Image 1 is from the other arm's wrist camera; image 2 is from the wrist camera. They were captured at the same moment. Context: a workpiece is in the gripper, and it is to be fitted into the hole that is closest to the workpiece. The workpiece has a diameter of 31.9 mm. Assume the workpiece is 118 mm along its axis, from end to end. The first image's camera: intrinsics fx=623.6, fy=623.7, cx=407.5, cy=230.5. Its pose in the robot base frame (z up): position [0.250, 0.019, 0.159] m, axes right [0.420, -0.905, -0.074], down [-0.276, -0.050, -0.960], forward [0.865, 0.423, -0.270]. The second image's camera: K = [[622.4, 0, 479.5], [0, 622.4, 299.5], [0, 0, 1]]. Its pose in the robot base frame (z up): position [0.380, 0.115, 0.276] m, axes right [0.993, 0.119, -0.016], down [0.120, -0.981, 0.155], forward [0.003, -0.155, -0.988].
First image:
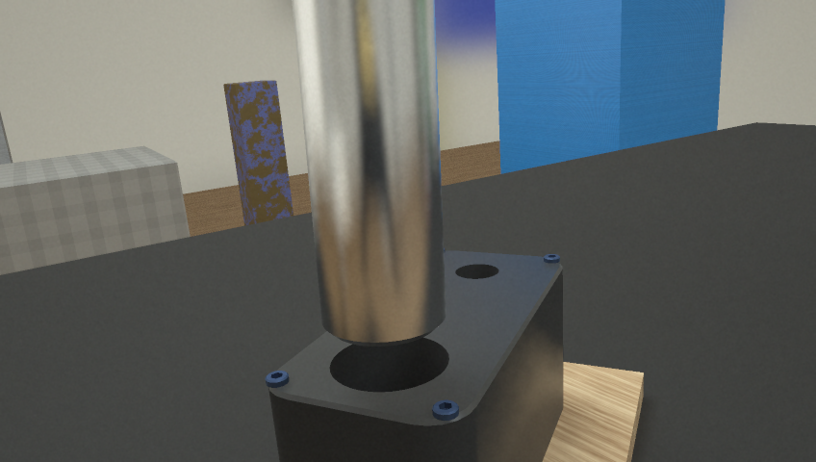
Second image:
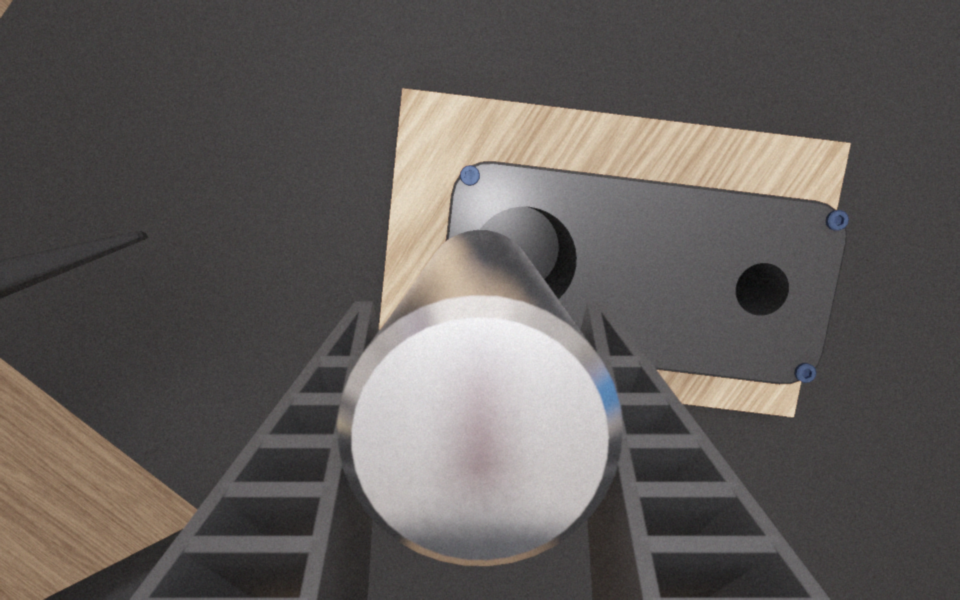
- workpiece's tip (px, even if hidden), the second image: (480, 283)
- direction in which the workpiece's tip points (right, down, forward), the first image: [0.05, 0.96, 0.26]
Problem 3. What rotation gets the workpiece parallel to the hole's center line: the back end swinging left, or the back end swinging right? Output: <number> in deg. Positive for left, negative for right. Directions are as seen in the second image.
1
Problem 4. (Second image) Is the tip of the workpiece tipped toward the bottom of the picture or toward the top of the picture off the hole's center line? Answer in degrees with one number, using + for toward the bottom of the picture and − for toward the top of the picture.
-1
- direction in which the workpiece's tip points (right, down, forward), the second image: [0.00, -0.17, 0.98]
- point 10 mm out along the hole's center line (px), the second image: (525, 263)
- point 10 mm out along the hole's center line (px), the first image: (386, 329)
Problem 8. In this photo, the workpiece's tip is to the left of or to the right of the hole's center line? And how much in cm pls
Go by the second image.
1.37 cm left
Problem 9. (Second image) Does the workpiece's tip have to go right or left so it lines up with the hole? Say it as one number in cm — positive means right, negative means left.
1.37
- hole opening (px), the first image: (389, 360)
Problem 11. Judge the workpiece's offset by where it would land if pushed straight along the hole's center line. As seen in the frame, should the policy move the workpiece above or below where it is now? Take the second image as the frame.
Above
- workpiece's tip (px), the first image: (384, 322)
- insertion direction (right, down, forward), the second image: [0.02, -0.15, 0.99]
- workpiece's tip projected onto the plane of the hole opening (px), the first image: (390, 386)
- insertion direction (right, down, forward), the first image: [0.07, 0.96, 0.27]
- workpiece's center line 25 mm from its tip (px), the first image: (378, 229)
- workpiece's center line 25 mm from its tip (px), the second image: (480, 297)
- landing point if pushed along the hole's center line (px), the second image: (480, 276)
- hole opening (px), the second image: (523, 260)
